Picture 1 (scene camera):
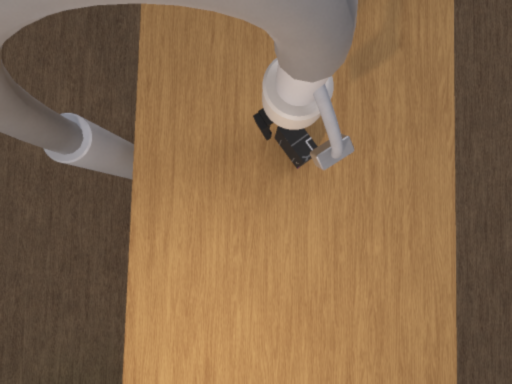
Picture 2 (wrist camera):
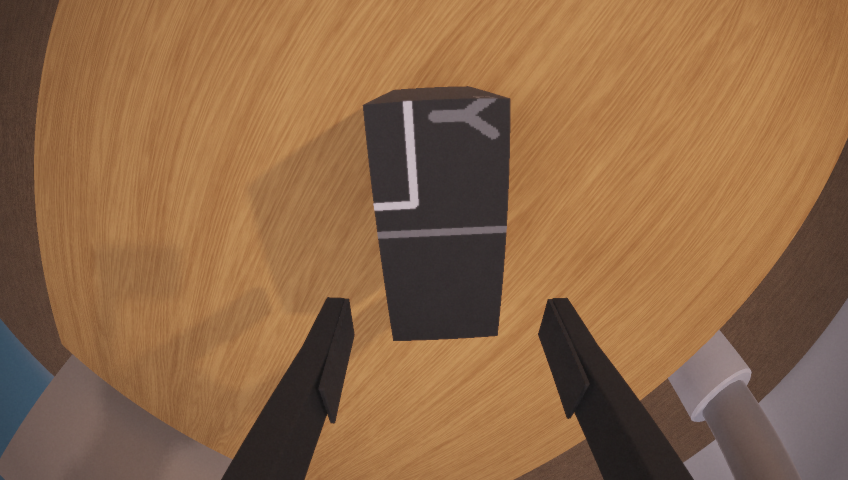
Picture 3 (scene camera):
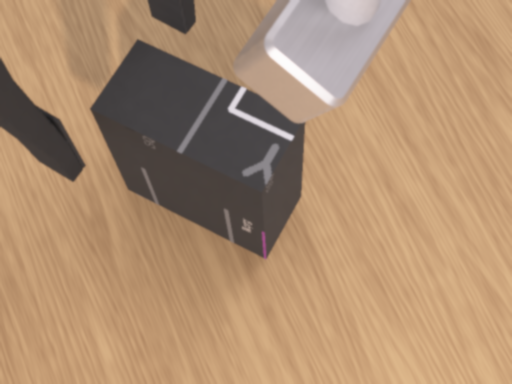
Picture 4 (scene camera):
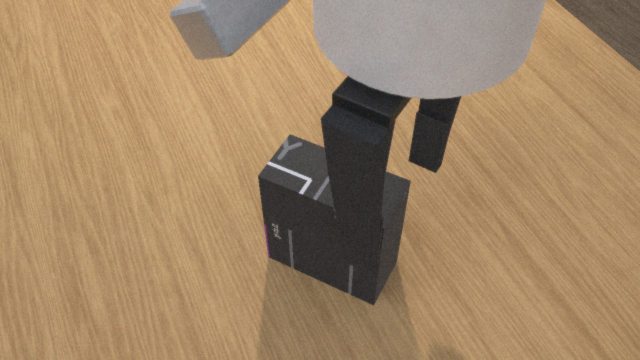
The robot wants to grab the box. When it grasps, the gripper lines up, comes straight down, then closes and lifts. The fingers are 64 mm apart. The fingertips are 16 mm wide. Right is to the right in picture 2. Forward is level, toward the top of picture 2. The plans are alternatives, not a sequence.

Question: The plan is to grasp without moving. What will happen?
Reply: It's held firmly, and lifts cleanly.

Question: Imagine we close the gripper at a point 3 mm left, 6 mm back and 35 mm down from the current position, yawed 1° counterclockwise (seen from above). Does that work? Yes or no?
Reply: Yes

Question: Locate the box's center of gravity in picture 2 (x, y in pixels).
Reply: [437, 190]

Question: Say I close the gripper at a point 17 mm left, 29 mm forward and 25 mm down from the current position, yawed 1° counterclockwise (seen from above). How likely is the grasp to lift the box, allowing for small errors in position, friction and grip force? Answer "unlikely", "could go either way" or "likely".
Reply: could go either way

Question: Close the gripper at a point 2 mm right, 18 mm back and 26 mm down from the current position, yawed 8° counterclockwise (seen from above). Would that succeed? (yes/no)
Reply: no

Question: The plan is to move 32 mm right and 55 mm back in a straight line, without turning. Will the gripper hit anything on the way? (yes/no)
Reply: no

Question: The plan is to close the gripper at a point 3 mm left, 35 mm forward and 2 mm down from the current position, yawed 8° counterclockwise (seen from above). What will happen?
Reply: It's held firmly, and lifts cleanly.

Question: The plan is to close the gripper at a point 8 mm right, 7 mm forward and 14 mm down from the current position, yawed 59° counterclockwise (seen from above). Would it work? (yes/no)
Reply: no

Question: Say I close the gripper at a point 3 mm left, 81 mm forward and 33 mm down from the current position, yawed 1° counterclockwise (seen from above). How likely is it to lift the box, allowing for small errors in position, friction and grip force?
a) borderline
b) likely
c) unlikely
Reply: c

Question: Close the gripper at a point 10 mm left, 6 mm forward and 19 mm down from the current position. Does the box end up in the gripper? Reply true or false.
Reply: true

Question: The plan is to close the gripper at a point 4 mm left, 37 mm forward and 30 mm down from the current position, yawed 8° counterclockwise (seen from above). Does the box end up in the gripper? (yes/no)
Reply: yes

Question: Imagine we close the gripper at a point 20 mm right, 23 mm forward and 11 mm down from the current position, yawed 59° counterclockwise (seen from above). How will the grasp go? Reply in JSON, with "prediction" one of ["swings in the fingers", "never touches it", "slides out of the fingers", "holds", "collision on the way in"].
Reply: {"prediction": "collision on the way in"}

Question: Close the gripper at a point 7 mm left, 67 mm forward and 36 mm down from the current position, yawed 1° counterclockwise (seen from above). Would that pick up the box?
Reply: Yes.
